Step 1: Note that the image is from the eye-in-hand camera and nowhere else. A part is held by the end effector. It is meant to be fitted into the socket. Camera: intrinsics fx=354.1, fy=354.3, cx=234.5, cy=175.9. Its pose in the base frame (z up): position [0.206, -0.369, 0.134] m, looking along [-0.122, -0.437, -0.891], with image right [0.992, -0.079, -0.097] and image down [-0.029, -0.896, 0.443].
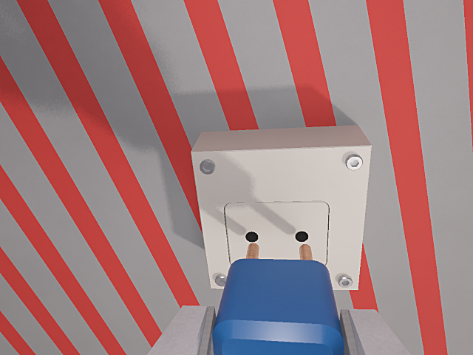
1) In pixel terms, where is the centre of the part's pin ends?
[279, 247]

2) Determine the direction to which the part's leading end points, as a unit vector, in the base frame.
[0.02, -0.14, -0.99]

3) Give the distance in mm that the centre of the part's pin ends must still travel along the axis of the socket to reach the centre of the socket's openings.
5.2 mm

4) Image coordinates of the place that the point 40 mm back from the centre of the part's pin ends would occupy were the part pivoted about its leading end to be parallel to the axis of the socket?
[281, 339]

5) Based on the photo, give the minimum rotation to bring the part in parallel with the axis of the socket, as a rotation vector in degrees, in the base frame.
[8, 1, 0]

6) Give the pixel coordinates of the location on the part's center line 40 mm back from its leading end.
[277, 324]

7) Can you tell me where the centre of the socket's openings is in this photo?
[276, 236]

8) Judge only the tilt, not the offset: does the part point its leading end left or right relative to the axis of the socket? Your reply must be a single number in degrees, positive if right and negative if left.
1

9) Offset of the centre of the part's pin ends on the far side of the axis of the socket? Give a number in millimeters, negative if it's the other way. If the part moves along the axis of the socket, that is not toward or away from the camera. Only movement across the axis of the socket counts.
1.3

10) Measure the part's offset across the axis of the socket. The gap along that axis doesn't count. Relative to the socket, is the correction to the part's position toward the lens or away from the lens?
Toward the lens

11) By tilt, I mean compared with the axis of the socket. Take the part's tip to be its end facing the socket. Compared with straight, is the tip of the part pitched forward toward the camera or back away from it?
The tip is pitched back away from the camera.

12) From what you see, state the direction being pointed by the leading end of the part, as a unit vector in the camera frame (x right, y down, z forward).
[0.13, -0.32, 0.94]

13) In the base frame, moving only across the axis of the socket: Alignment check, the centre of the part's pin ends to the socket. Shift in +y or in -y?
+y

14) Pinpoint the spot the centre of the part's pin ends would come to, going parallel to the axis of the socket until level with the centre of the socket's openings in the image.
[278, 239]

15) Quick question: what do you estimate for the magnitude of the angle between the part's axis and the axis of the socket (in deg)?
8°
